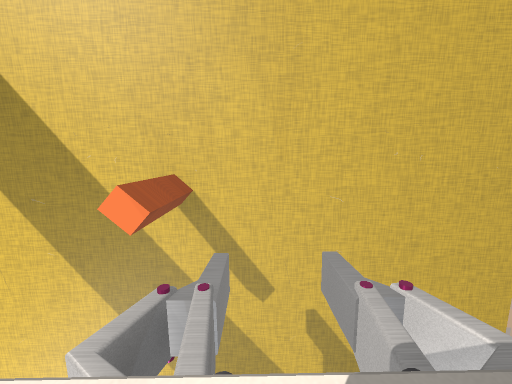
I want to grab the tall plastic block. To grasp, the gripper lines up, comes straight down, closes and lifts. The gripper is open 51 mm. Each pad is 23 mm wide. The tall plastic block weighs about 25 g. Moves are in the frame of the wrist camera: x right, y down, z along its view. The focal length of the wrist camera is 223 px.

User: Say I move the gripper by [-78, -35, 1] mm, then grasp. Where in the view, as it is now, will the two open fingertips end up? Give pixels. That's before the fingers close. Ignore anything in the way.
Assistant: [89, 208] and [181, 207]

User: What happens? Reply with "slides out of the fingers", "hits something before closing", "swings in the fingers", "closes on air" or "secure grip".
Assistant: secure grip
